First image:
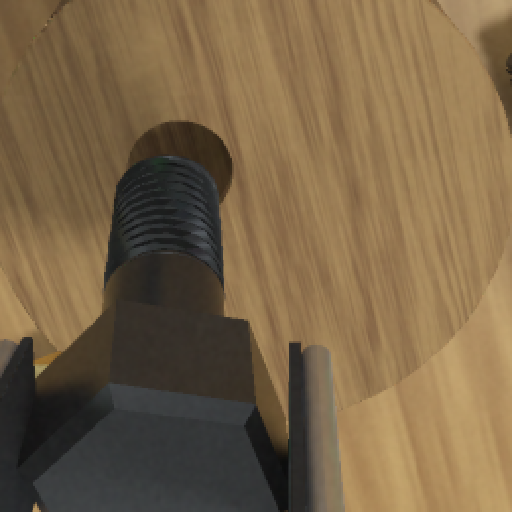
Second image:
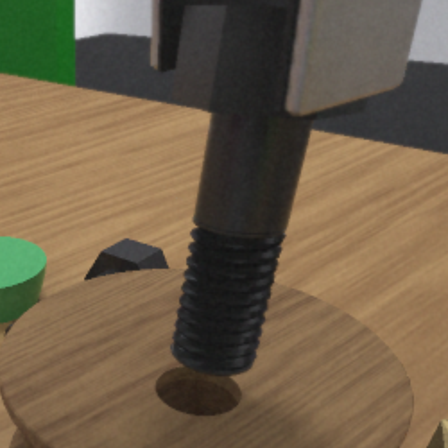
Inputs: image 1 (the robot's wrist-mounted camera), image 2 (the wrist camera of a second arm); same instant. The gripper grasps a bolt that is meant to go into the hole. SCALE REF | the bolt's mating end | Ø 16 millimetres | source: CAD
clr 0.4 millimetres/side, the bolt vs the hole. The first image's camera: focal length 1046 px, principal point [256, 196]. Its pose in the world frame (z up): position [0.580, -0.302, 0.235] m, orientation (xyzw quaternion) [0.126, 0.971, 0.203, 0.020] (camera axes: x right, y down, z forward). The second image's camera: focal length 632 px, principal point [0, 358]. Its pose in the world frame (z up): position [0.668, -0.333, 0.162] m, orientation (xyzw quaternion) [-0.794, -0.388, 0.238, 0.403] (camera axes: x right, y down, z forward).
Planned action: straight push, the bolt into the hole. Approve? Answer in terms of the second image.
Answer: Not yet. Tilt the bolt's back end 3° left and 6° toward the camera, pivoting on its tip. Shift the bolt 1.7 mm left and 0.6 mm away from the camera. Then slide it straight in.
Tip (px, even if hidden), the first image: [166, 198]
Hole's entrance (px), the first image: [180, 170]
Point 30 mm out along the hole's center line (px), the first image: [168, 256]
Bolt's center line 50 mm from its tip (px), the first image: [160, 424]
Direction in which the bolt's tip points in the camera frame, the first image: [-0.06, -0.49, 0.87]
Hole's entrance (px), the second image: [197, 389]
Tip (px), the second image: [211, 357]
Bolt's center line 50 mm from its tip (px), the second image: [269, 76]
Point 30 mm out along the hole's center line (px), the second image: [216, 254]
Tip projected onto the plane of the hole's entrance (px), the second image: [206, 392]
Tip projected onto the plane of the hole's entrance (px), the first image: [170, 176]
